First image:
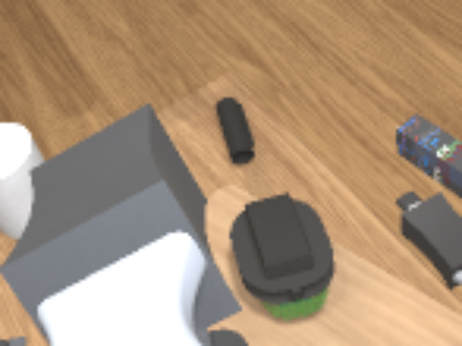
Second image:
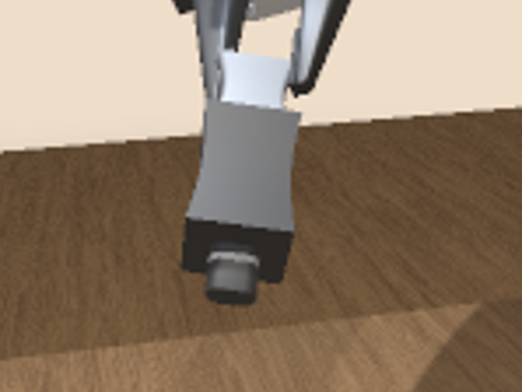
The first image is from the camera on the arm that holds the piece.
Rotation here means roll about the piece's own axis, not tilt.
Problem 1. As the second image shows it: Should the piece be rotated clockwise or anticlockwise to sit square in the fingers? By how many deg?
28° anticlockwise
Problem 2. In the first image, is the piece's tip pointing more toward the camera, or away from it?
away
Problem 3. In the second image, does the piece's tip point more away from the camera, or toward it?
toward
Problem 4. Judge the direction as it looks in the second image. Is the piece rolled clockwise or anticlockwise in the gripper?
clockwise
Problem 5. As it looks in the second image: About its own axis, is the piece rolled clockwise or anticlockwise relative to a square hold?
clockwise
